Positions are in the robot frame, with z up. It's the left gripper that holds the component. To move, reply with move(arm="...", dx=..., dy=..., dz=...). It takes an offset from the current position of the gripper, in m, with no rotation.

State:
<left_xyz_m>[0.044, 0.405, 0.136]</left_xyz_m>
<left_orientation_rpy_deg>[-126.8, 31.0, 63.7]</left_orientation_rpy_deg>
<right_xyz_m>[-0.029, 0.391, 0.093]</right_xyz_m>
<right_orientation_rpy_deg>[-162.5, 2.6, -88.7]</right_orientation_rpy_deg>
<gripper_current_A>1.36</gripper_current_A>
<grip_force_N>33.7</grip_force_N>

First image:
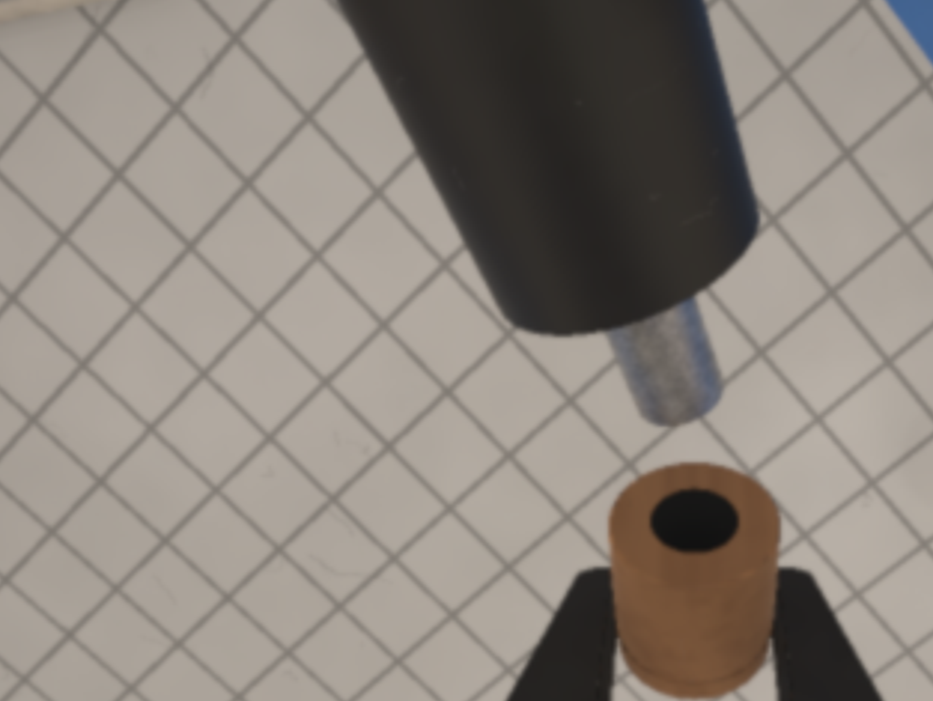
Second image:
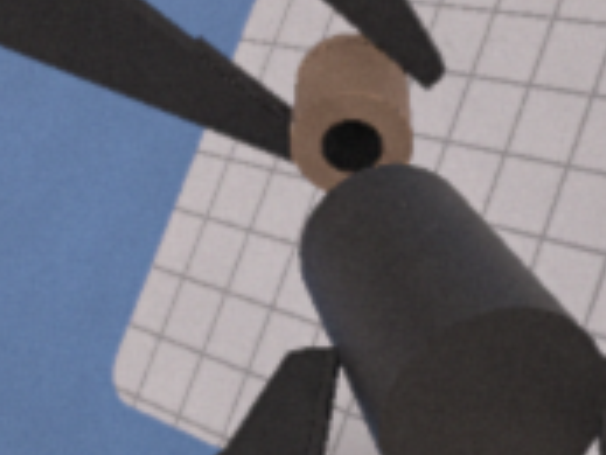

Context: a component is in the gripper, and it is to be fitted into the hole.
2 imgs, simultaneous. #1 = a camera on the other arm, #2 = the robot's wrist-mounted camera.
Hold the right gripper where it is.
move(arm="right", dx=0.000, dy=0.000, dz=0.000)
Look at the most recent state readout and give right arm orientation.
[-162.5, 2.6, -88.7]
